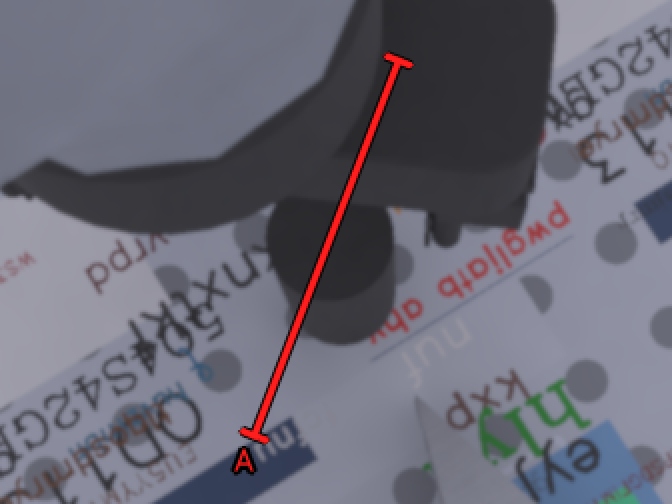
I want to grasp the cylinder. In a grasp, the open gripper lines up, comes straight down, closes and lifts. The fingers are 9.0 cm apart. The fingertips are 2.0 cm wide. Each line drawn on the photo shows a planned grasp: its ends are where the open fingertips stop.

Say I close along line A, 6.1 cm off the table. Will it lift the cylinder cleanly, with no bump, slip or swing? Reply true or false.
true
